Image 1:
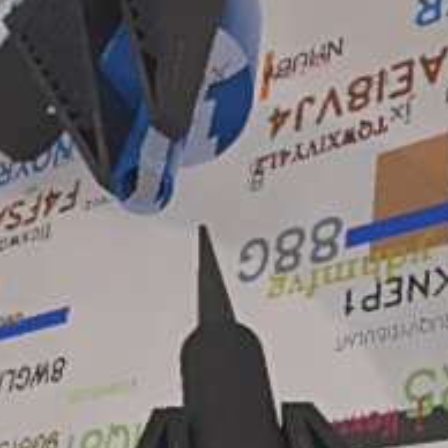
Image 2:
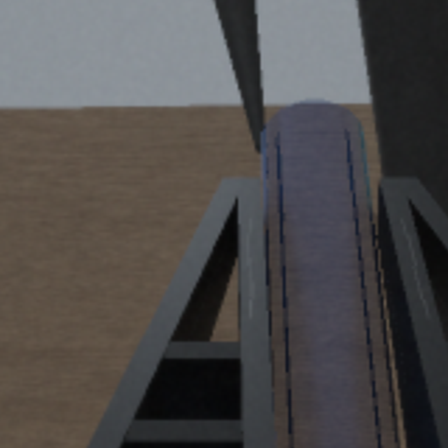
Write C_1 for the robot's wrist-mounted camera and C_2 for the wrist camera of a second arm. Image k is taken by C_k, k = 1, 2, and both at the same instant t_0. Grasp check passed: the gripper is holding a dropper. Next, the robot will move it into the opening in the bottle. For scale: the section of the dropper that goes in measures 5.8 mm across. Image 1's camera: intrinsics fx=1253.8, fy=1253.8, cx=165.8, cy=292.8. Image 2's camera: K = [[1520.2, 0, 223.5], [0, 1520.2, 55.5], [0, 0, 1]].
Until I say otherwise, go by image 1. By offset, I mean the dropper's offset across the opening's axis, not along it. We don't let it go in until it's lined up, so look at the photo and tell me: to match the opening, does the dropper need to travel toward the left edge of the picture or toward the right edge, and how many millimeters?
Toward the left edge, 10.1 mm

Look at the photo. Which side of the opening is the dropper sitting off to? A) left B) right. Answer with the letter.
B

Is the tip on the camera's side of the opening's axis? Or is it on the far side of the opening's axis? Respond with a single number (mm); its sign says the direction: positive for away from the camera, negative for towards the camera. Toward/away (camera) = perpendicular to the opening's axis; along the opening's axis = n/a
0.1

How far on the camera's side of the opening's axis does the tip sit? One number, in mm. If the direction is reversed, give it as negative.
-0.1
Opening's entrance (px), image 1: [142, 186]
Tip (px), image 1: [202, 227]
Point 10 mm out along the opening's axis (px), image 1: [134, 209]
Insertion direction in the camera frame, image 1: [0.10, -0.42, 0.90]
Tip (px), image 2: [261, 148]
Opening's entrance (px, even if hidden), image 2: [312, 139]
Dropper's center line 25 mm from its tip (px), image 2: [239, 25]
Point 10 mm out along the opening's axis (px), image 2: [307, 73]
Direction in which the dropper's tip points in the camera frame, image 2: [0.08, 0.51, -0.86]
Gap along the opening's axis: 9.8 mm
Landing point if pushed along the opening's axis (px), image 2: [263, 215]
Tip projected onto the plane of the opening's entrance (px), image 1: [207, 204]

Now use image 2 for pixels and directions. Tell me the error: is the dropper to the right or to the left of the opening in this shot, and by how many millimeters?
To the left, 4.9 millimeters

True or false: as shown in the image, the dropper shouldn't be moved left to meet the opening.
True
